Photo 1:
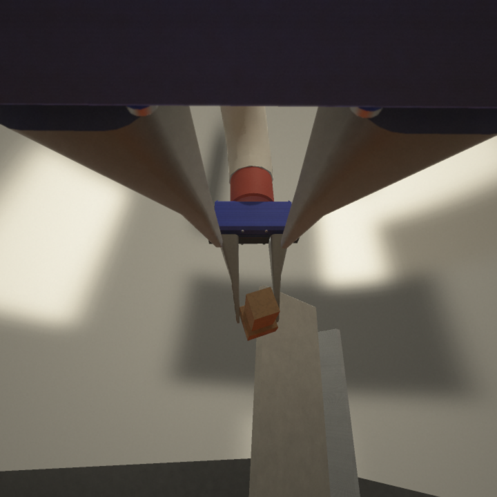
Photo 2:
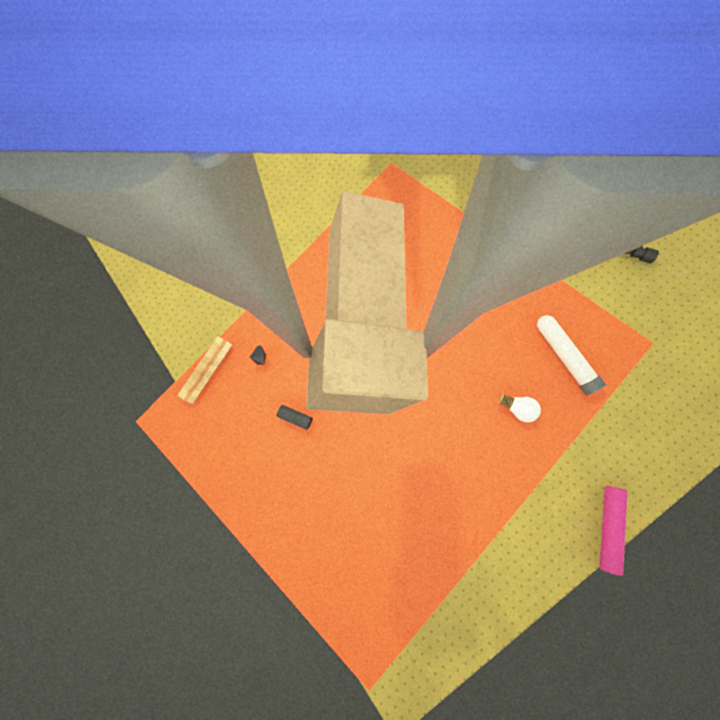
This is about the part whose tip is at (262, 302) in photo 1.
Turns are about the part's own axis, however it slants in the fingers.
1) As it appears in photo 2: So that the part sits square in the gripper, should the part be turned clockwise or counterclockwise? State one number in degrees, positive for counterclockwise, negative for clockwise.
+17
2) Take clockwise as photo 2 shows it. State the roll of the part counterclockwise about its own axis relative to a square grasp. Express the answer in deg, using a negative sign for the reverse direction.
-17
